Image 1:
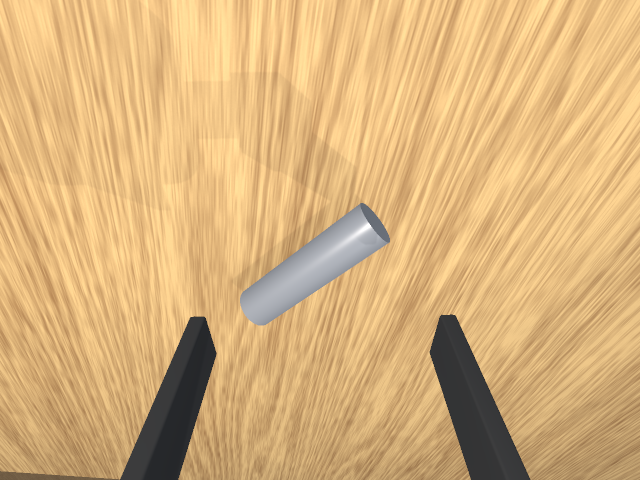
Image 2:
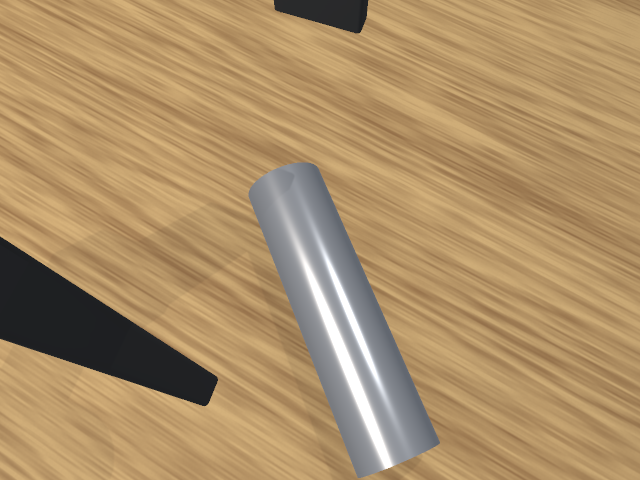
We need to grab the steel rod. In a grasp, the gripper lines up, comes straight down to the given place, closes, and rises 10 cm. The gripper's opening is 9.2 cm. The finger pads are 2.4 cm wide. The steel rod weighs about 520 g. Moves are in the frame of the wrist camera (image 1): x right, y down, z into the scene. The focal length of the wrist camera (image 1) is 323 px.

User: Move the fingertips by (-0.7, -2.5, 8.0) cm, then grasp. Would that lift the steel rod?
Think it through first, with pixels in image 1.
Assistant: Open fingertips: (241, 261) and (380, 260)
Their height above the table: 0.8 cm
Way in: clear.
The fingers overlap it by 2.1 cm from their tips.
Width at the pads: 6.2 cm
Once gripped, the pads press on it head-on.
Weight: about 520 g
Center of mass: (310, 268), 0.2 cm horizontally from the middle of where it's gripped
The pads can hold that.
Answer: Yes

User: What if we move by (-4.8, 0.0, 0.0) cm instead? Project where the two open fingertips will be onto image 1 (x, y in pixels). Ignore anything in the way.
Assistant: (98, 333) and (318, 332)

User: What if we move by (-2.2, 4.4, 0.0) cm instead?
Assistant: (160, 438) and (381, 437)

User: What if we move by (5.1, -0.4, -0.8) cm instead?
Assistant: (335, 329) and (569, 327)

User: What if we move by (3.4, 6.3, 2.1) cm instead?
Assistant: (298, 451) and (489, 450)
